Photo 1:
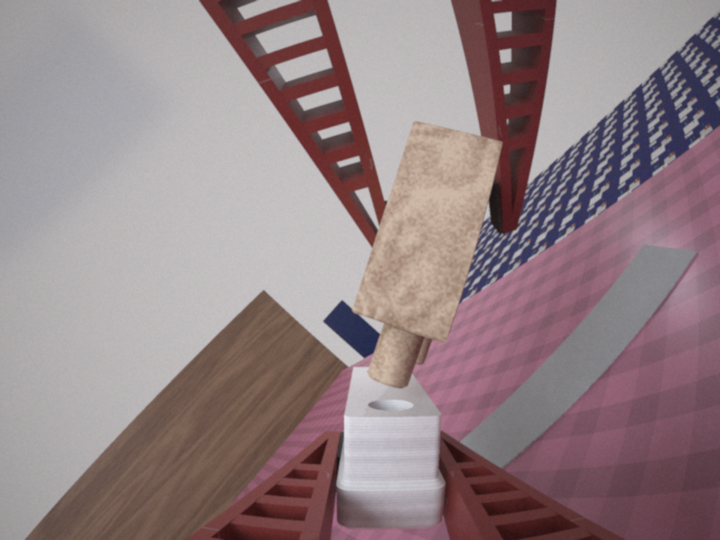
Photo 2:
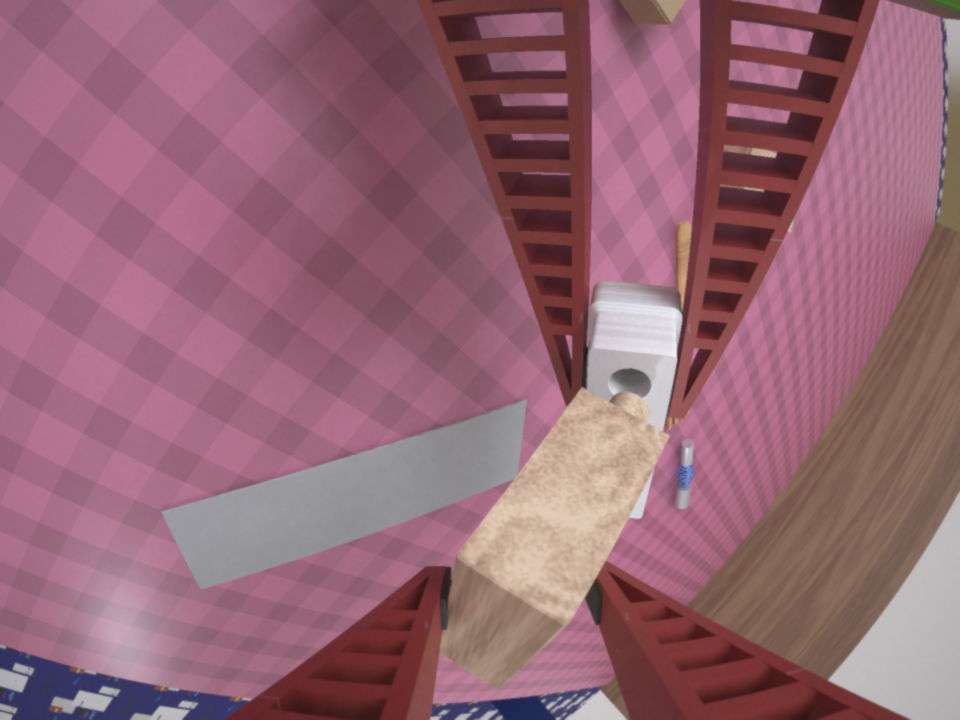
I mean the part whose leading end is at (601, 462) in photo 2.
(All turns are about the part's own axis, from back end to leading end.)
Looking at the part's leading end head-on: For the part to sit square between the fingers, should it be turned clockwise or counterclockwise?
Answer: clockwise
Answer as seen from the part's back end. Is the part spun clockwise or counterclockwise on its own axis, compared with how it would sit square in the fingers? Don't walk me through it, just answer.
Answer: clockwise
